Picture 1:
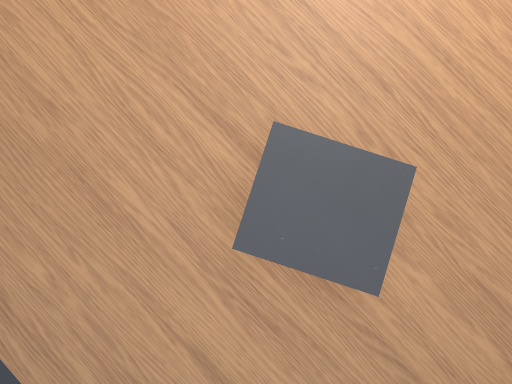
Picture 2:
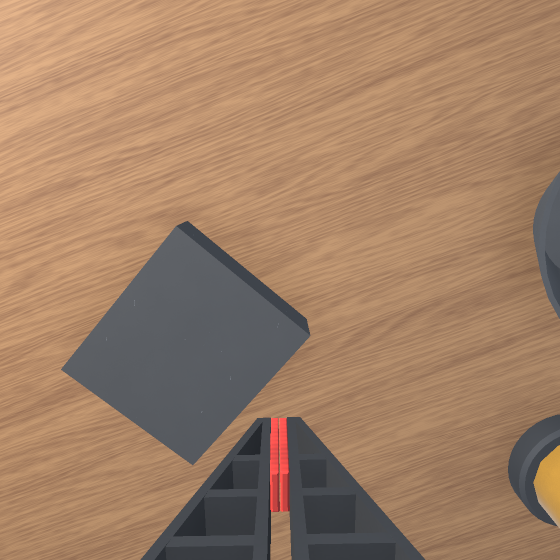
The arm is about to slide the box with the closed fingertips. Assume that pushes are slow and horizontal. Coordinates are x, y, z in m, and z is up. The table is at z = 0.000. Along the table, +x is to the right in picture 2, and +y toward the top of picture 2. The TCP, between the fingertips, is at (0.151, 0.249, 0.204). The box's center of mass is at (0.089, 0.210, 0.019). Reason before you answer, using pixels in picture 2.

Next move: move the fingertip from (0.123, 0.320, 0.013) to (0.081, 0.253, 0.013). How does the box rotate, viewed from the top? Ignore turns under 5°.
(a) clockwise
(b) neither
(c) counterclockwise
Center of mass: (190, 342)
Path: (235, 184) to (178, 281)
Looking along the push, its line passes 0.030 m right of the center of mass.
Pushing on the right turns it counterclockwise.
Answer: c
